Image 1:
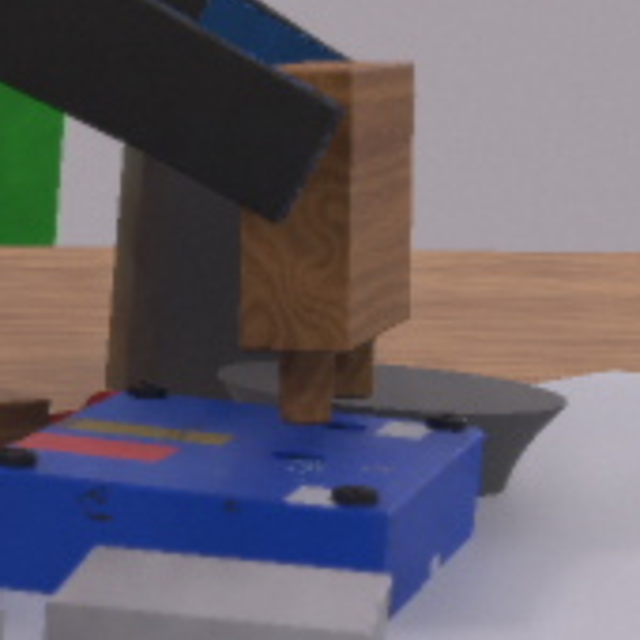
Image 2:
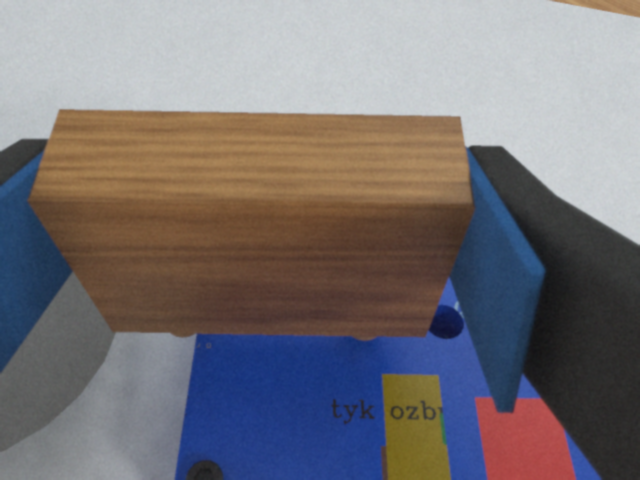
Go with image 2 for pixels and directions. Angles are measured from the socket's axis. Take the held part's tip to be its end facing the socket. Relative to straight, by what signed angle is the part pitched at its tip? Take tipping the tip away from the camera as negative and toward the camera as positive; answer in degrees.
-5°
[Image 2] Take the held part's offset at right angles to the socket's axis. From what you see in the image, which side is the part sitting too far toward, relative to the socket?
The left
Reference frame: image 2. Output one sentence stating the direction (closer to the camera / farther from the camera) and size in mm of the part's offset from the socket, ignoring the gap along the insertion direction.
The part is 2.7 mm closer to the camera.
